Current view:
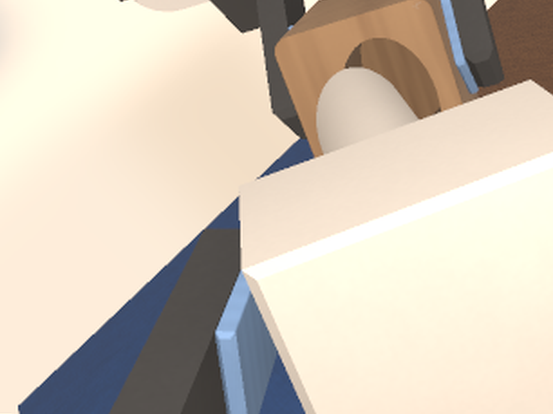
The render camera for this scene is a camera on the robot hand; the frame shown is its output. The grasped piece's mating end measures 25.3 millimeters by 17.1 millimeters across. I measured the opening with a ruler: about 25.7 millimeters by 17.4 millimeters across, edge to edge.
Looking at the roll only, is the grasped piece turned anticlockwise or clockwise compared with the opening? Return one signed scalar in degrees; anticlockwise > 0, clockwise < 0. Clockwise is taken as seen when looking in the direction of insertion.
-1

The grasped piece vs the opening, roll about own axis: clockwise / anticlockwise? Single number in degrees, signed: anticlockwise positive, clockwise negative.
-1

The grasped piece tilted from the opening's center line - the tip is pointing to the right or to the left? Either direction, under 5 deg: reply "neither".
left

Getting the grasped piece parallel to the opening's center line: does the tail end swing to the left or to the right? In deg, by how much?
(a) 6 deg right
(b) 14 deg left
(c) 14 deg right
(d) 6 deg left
b

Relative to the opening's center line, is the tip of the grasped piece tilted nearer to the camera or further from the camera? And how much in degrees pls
further, 7 deg

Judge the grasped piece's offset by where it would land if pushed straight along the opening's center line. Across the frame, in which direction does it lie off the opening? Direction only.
left

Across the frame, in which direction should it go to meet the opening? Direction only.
right

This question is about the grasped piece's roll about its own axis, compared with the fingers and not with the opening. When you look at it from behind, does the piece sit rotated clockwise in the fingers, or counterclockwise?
counterclockwise

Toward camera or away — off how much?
4.6 mm away from the camera.

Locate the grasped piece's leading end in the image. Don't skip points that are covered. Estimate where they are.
(367, 134)

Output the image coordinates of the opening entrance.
(392, 104)

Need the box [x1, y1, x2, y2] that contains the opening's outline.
[342, 37, 441, 166]

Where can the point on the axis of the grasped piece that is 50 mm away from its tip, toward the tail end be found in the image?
(427, 250)

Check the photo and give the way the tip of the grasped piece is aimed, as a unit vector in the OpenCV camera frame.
[-0.26, -0.31, 0.91]

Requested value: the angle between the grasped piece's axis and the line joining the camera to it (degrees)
19 deg

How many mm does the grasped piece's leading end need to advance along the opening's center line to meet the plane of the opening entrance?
6.8 mm

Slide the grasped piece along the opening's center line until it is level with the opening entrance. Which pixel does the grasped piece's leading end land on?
(371, 122)

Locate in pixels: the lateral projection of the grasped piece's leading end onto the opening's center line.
(388, 115)

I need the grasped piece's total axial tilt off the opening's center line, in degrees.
16 deg
